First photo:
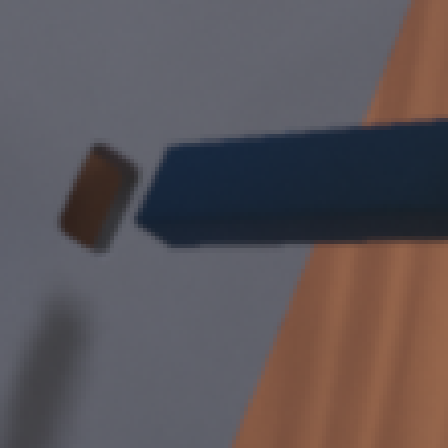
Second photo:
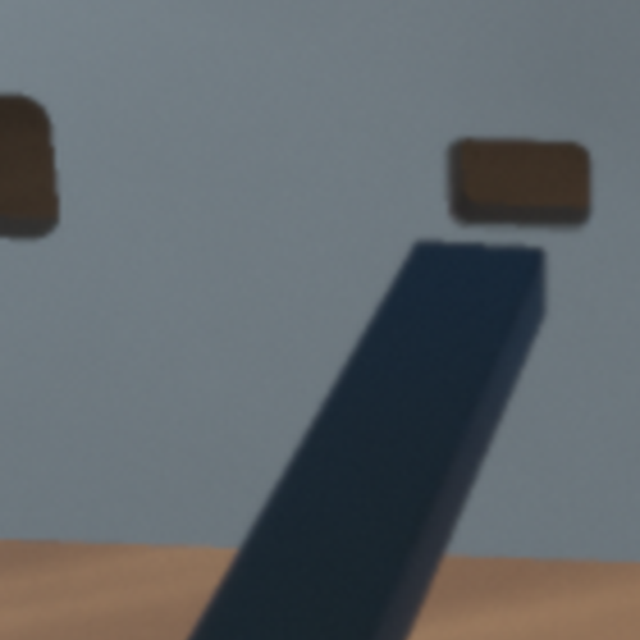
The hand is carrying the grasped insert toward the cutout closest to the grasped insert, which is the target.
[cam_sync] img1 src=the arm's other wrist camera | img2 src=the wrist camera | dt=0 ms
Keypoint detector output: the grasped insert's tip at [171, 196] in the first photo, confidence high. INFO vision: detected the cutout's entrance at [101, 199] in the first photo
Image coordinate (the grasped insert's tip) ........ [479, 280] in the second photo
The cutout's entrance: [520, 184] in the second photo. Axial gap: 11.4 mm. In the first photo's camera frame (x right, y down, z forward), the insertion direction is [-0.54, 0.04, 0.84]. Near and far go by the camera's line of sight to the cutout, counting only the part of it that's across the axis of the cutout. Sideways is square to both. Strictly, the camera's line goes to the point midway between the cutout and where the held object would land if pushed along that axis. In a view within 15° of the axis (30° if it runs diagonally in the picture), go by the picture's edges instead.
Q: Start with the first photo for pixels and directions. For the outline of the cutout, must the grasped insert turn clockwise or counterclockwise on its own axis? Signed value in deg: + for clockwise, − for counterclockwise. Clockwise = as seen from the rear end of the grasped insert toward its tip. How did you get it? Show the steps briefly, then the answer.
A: Across its tip, its midline runs from [153, 236] to [190, 156]
Matched to the cutout, that would run from [154, 237] to [189, 155]
So it's rolled about 1° clockwise
Final answer: -1
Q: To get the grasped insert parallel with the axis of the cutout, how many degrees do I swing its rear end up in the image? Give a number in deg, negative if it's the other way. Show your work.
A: Tip at [171, 196]
30 mm back along its center line: [412, 181]
If it were straight, that would be at [416, 184]
The difference has a component of 2.6 px up in the image
At about 13.77 px/mm, that's 2.6 / 13.77 = 0.2 mm
Its rear end leans asin(0.2 / 30) = 0° that way
Final answer: 0
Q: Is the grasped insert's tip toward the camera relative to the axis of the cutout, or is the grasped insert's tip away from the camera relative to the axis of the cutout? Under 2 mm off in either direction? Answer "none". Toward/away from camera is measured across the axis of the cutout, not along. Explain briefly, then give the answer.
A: The first photo: tip at [171, 196], cutout at [101, 199]
The second photo: tip at [479, 280], cutout at [520, 184]
Let g be the gap along the axis, d the offset away from the first photo's camera, and s the offset downward in the first photo
s ≈ 0.0 mm
In the first photo it looks 6.0 mm out along the axis: 0.56 g + 0.83 d = 6.0
In the second photo it looks 5.9 mm out along the axis: 0.49 g - 0.47 d - 0.73 s = 5.9
Solving: g = 11.5 mm, d = -0.5 mm
Final answer: none
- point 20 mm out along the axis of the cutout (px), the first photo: [239, 193]
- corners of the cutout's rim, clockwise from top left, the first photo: [95, 139], [144, 172], [106, 260], [56, 228]
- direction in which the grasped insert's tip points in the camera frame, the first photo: [-0.53, 0.05, 0.85]
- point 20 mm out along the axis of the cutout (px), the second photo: [434, 350]
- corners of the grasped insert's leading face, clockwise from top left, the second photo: [411, 239], [546, 246], [546, 321], [413, 313]
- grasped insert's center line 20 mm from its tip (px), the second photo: [377, 485]
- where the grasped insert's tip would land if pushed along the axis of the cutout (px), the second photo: [524, 191]
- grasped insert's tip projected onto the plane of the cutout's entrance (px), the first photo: [96, 199]
